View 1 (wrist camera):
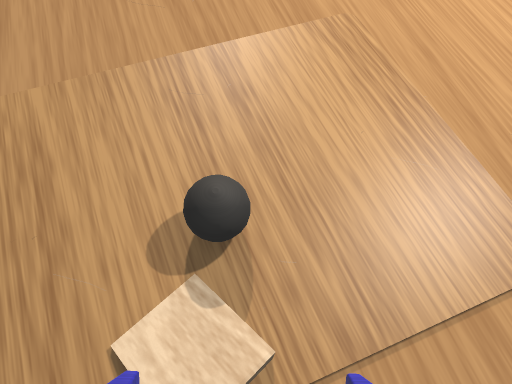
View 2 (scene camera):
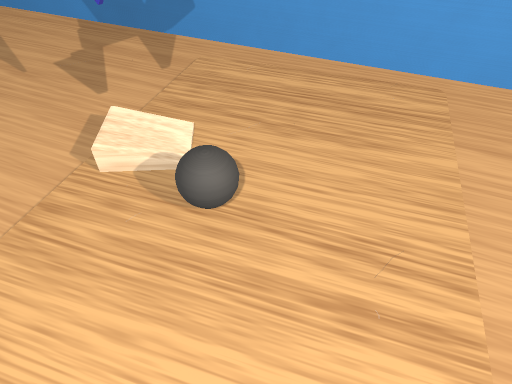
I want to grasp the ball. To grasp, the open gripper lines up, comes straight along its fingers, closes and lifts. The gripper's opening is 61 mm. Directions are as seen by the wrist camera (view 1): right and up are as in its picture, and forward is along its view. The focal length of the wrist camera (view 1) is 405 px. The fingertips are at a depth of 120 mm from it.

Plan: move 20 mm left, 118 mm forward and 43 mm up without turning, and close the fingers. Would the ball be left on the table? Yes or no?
No

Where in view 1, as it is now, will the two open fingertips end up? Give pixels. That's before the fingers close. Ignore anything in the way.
(162, 214) and (267, 217)
